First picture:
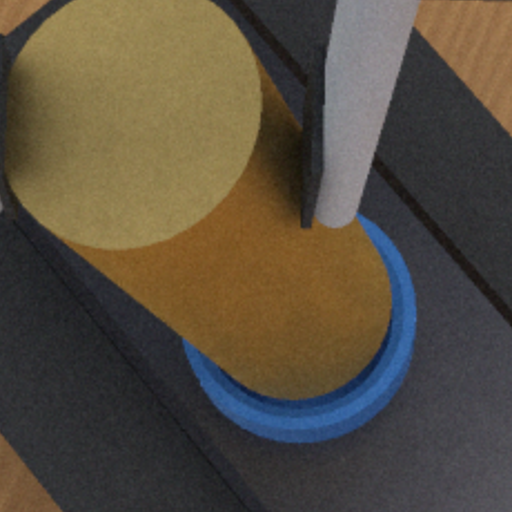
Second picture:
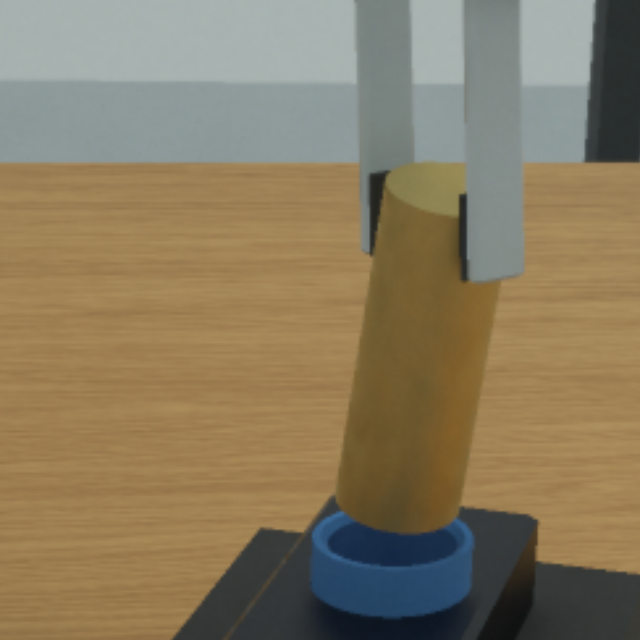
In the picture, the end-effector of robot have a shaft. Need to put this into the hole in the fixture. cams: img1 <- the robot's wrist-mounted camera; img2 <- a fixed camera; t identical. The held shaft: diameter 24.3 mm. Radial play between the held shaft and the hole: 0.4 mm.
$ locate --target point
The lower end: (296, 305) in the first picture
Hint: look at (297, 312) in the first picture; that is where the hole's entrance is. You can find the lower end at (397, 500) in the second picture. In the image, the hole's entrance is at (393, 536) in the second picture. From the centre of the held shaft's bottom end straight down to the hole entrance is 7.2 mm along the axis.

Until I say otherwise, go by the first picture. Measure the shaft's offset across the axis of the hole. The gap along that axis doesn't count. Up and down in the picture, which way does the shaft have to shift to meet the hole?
Up

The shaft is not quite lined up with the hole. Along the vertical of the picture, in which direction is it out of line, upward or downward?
Downward
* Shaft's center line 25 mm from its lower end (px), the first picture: (247, 249)
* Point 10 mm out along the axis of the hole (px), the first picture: (292, 292)
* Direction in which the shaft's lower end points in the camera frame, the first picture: [0.24, 0.13, 0.96]
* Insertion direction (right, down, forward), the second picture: [-0.09, 0.97, 0.24]
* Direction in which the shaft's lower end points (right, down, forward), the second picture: [-0.20, 0.92, 0.35]
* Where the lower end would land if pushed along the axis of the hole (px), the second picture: (395, 534)
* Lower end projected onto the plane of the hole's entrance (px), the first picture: (300, 319)

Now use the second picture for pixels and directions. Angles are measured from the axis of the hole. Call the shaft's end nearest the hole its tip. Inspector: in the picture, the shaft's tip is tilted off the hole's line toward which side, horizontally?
Left

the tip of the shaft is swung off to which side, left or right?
left
